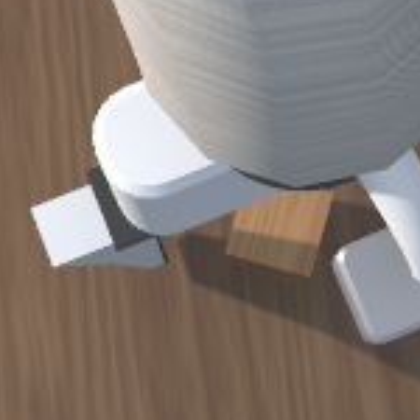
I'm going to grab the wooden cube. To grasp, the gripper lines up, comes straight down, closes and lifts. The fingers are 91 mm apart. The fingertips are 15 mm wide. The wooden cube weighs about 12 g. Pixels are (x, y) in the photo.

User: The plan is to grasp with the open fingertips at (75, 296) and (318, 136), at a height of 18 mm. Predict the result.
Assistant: It slips out as the fingers close.
